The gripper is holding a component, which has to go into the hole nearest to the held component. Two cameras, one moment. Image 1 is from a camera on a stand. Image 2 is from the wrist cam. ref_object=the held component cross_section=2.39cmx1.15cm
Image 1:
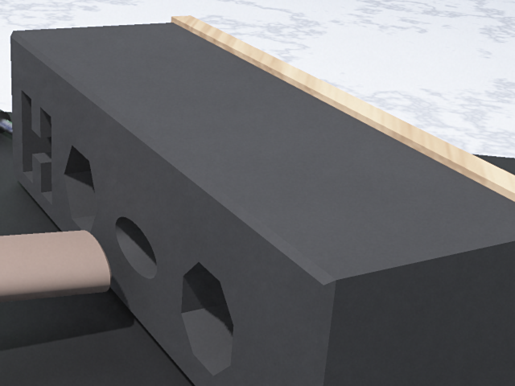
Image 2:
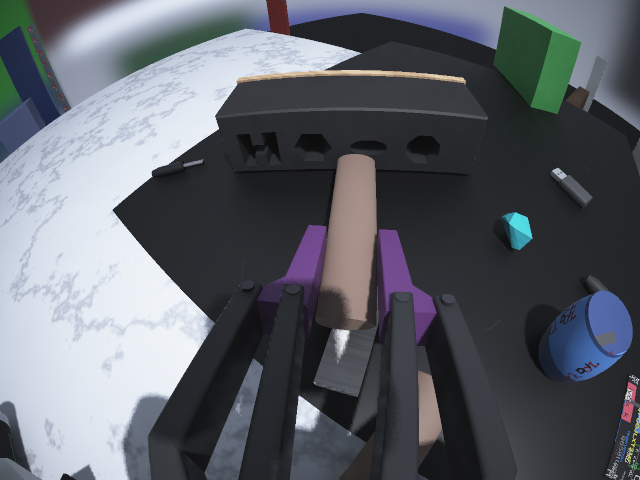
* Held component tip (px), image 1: [95, 260]
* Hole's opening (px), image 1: [135, 247]
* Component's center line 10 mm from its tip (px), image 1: [55, 263]
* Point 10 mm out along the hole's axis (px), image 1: [95, 254]
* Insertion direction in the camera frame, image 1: [0.86, -0.13, 0.49]
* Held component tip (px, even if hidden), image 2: [356, 161]
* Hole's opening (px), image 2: [368, 147]
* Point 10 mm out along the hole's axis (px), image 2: [369, 156]
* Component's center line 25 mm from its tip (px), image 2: [355, 184]
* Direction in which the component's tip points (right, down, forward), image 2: [0.11, -0.75, 0.66]
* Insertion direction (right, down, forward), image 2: [0.07, -0.80, 0.60]
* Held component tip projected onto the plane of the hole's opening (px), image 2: [356, 154]
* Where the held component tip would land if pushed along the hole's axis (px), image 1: [121, 255]

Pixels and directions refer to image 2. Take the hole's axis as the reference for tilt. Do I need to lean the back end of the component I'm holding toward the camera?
No.

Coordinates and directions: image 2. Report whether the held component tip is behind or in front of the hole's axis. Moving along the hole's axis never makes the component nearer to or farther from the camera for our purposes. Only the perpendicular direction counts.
Behind

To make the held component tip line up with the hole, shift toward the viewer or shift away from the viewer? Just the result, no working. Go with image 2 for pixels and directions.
Toward

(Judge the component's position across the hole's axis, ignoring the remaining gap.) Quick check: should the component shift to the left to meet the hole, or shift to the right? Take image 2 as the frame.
It should shift to the right.

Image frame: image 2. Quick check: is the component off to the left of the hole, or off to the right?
It's off to the left.

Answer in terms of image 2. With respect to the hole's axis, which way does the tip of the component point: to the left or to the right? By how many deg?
Right, 2.0°

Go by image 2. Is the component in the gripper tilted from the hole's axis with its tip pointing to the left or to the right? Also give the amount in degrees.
Right, 2.0°
